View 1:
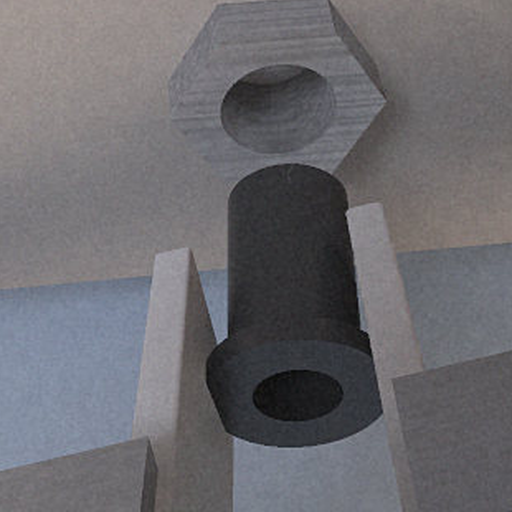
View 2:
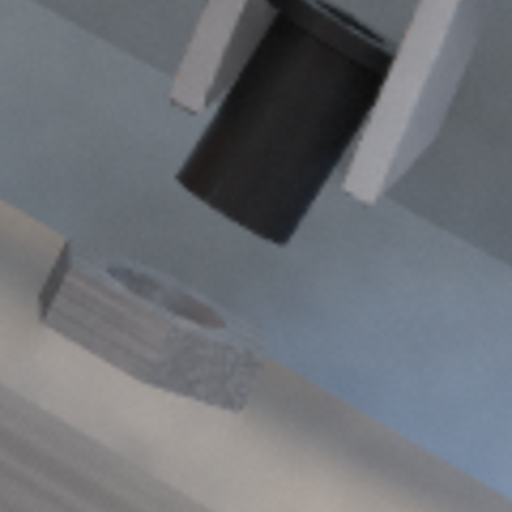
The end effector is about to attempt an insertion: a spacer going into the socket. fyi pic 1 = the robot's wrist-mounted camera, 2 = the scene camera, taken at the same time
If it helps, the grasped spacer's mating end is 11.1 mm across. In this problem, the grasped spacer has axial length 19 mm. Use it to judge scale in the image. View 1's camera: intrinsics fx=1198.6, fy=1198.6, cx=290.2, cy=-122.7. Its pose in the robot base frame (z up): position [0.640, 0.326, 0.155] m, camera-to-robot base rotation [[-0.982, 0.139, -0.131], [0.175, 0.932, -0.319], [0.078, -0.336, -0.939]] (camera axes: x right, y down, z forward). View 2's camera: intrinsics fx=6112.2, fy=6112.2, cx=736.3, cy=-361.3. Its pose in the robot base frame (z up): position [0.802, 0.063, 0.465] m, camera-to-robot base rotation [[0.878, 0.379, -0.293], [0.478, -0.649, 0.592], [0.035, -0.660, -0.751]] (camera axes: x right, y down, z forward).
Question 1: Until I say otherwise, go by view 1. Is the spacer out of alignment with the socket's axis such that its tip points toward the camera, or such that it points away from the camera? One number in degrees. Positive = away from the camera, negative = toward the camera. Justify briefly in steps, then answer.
If it were straight, the spacer would be seen about 47° from end-on
It's seen about 50° from end-on
Its rear end leans 50 - 47 = 3° away from the camera, so its tip points toward the camera
Final answer: -3

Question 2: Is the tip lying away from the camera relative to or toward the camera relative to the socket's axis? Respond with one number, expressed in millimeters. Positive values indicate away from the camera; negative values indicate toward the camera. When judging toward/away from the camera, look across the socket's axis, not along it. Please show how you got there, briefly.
View 1: tip at [287, 204], socket at [279, 110]
View 2: tip at [231, 210], socket at [166, 297]
Let g be the gap along the axis, d the offset away from view 1's camera, and s the offset to the right in view 1
s ≈ -0.6 mm
In view 1 it looks 8.5 mm out along the axis: 0.67 g + 0.74 d = 8.5
In view 2 it looks 8.9 mm out along the axis: 0.98 g + 0.17 d + 0.05 s = 8.9
Solving: g = 8.4 mm, d = 3.8 mm
Final answer: 3.8

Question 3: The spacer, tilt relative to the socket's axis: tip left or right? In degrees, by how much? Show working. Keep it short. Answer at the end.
Tip at [287, 204]
10 mm back along its center line: [292, 298]
If it were straight, that would be at [301, 292]
The difference has a component of 9.8 px left
At about 11.77 px/mm, that's 9.8 / 11.77 = 0.8 mm
Its rear end leans asin(0.8 / 10) = 5° that way, so its tip points right
Final answer: right, 5 degrees

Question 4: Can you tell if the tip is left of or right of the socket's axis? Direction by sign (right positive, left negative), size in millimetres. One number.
-0.6
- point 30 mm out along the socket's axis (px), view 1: [323, 380]
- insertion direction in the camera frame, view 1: [-0.12, -0.51, 0.85]
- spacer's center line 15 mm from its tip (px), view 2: [324, 61]
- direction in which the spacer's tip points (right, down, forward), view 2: [-0.53, 0.85, 0.00]
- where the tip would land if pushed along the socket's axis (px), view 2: [187, 298]
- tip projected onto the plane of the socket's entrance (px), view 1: [277, 140]

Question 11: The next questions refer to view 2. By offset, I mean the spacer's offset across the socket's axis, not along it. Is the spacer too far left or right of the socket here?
right

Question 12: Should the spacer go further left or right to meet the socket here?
left

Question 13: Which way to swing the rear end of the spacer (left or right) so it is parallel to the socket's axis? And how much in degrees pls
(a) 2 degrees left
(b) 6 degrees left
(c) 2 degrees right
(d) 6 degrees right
b

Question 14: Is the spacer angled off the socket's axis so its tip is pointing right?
no
